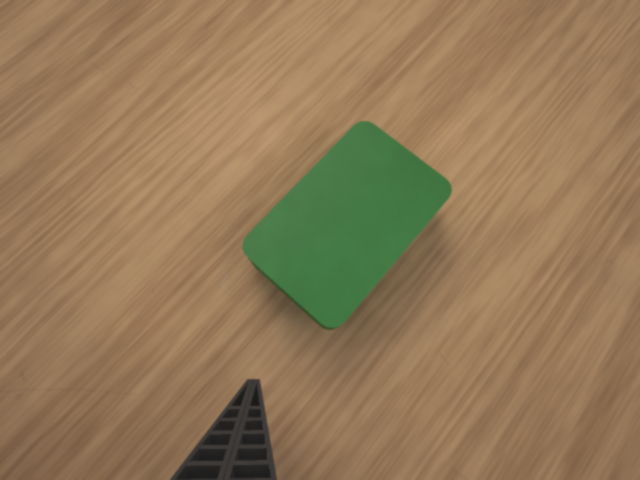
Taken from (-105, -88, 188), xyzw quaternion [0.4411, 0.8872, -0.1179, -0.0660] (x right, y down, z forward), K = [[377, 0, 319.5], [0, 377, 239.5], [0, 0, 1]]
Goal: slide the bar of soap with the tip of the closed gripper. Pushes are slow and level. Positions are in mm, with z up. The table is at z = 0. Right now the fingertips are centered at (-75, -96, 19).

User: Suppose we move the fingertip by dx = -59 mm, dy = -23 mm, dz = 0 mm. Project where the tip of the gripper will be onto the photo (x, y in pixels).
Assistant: (297, 251)

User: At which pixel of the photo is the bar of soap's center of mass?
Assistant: (347, 225)

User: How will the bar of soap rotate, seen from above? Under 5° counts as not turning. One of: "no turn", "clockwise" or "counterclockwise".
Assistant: clockwise
